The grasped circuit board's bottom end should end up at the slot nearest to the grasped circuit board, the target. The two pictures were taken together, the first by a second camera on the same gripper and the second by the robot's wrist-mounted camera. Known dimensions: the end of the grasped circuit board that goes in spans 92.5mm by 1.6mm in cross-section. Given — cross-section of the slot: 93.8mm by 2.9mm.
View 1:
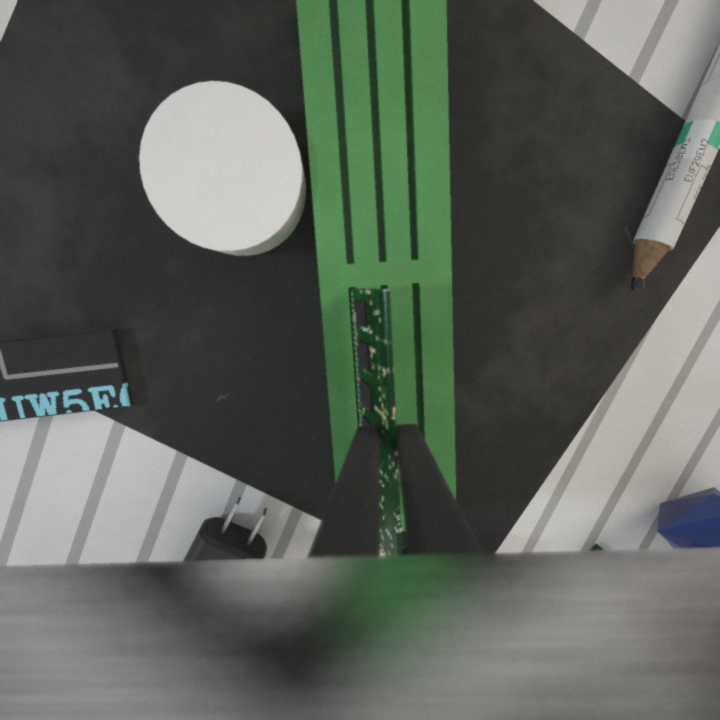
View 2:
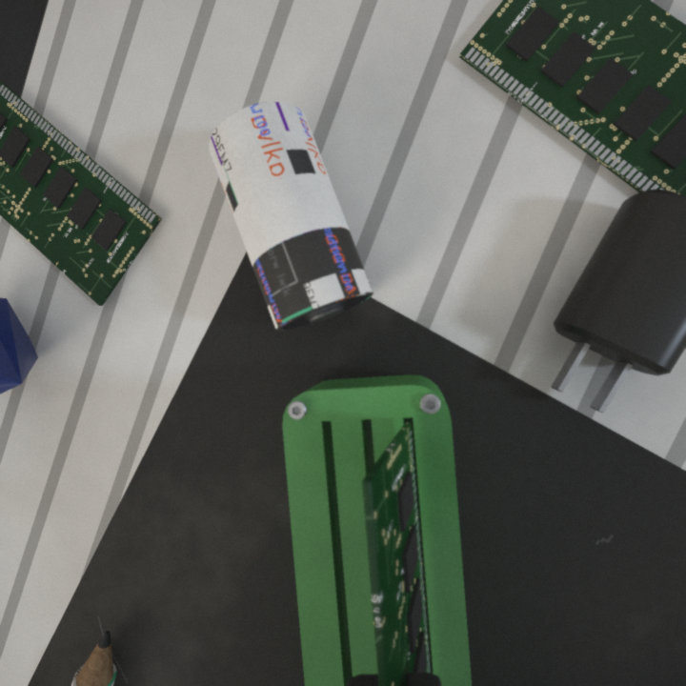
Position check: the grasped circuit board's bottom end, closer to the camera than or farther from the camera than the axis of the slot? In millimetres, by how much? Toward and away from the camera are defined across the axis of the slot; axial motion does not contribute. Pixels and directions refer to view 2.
farther, 0.2 mm

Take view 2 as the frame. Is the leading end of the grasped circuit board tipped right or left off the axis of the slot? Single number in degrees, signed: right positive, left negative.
9

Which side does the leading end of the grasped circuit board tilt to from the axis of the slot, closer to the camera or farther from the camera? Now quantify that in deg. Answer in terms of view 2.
0°
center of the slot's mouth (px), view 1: (360, 407)
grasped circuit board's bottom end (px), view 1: (360, 408)
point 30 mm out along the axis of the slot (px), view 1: (367, 435)
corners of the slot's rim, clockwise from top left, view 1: (348, 290), (356, 289), (370, 511), (363, 512)
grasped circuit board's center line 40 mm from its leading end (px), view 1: (391, 447)
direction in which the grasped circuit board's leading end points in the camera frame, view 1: [-0.23, -0.17, 0.96]
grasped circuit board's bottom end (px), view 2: (420, 583)
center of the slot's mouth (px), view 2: (420, 577)
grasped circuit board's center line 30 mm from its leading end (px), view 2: (401, 673)
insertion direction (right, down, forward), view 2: [0.18, -0.04, 0.98]
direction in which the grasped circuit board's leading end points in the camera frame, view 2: [0.33, -0.05, 0.94]
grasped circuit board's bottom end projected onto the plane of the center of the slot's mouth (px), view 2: (420, 578)
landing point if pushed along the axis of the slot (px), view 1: (360, 406)
